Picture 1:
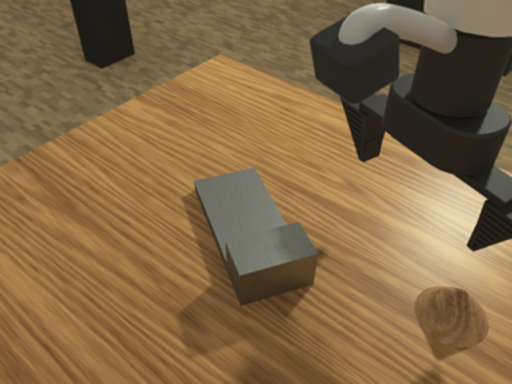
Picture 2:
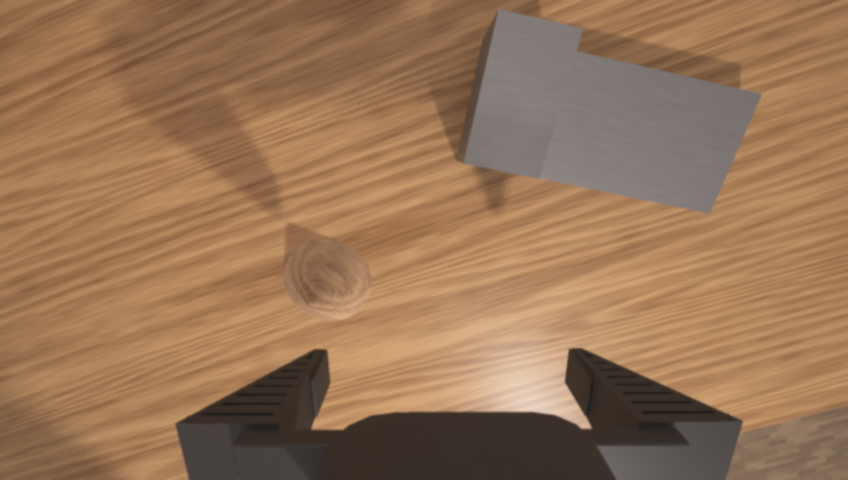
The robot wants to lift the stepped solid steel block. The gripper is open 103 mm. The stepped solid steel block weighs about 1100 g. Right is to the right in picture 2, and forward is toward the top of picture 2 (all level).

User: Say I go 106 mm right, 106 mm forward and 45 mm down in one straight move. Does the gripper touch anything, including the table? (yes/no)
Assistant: yes
